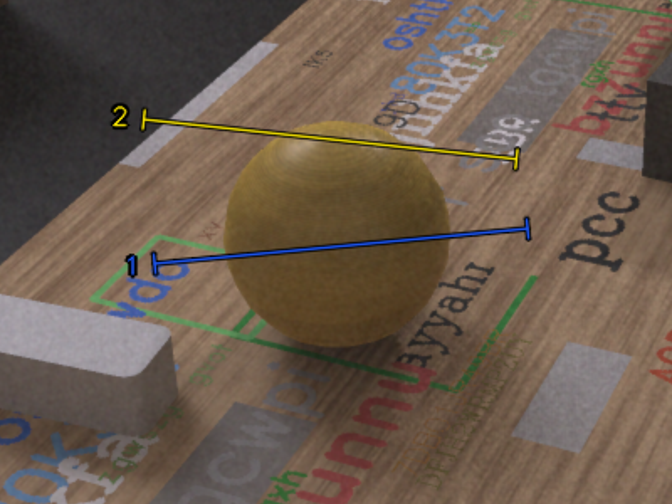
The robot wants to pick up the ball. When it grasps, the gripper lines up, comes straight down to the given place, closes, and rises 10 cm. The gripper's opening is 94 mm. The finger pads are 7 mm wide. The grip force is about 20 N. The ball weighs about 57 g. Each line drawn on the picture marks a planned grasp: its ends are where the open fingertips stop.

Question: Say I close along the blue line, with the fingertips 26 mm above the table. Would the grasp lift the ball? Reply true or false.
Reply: true
